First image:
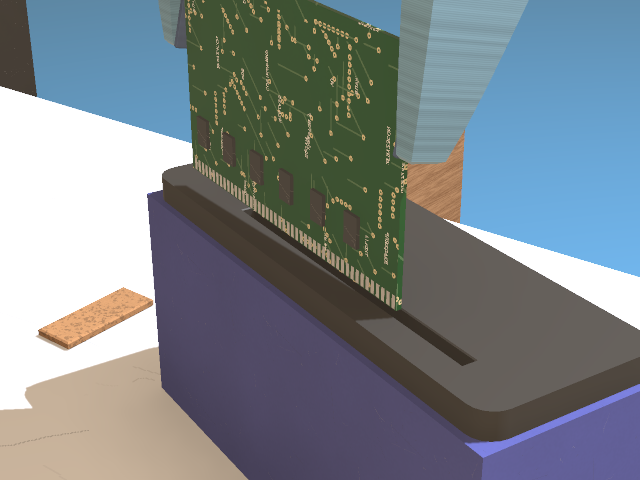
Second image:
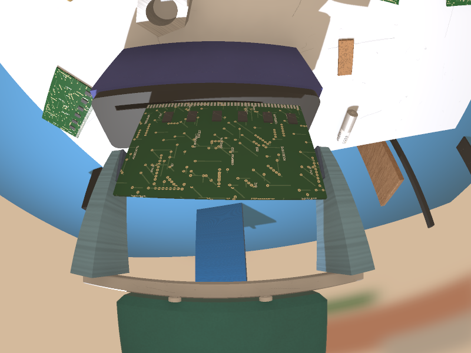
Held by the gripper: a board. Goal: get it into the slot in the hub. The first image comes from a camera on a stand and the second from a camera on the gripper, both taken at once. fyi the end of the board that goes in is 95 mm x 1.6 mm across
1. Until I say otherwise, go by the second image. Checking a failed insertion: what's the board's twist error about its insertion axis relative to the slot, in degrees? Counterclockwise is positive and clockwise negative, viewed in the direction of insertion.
2.2°
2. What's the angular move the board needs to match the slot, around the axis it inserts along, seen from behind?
2.2 degrees clockwise
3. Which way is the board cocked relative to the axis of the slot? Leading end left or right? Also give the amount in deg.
2.7° right
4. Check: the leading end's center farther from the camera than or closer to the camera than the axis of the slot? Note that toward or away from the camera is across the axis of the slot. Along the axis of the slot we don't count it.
Closer
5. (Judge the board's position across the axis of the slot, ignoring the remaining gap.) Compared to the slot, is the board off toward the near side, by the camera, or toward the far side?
Toward the near side, 5.8 mm.
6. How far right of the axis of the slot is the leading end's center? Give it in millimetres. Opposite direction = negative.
22.8
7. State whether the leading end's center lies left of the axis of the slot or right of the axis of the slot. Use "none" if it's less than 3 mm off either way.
Right
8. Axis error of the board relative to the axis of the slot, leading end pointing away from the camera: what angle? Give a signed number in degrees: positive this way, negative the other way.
0.7
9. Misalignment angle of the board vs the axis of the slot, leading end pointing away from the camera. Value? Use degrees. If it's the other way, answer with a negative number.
0.7
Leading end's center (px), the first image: [285, 230]
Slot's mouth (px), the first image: [344, 275]
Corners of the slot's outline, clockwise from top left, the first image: [243, 210], [254, 207], [474, 359], [461, 364]
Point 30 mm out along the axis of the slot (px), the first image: [345, 163]
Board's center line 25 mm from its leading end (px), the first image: [284, 142]
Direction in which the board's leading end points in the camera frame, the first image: [0.00, 0.88, 0.48]
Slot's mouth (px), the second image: [185, 103]
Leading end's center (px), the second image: [222, 102]
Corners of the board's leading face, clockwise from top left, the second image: [151, 104], [296, 105], [295, 107], [151, 106]
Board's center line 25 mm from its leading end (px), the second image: [220, 131]
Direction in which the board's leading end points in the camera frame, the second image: [0.00, -0.83, 0.56]
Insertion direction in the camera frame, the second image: [-0.04, -0.84, 0.54]
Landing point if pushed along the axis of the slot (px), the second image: [222, 99]
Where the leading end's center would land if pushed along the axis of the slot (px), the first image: [285, 243]
